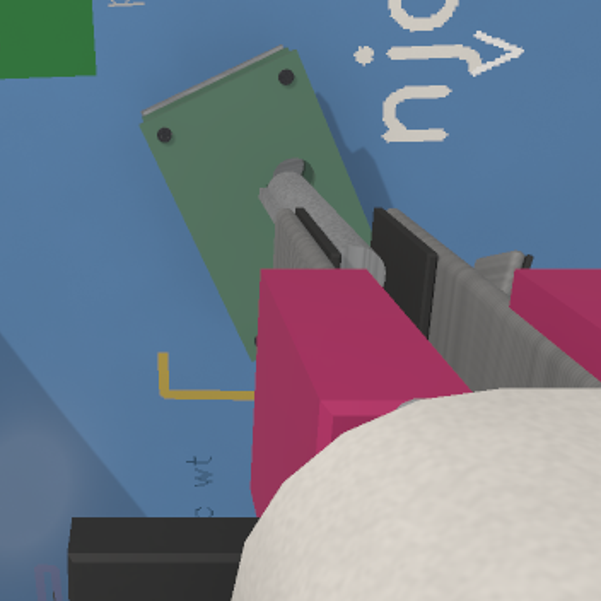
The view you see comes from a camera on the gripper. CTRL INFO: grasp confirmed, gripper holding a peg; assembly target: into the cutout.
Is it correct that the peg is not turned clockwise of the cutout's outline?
No
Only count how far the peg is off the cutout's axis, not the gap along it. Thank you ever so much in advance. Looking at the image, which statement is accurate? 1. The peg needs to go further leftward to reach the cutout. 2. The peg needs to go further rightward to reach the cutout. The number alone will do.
2
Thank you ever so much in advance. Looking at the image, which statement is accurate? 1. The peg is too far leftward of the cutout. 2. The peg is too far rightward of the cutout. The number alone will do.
1
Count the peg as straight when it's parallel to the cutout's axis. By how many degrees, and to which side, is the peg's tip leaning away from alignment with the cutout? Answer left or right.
2.4 degrees, left
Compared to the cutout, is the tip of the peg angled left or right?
Left.
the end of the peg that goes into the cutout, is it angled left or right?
left
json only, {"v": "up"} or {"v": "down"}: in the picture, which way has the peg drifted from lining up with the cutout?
{"v": "down"}
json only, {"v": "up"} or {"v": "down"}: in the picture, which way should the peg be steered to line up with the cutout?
{"v": "up"}
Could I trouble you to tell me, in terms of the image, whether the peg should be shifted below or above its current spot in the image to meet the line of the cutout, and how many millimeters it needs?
Above, 2 mm
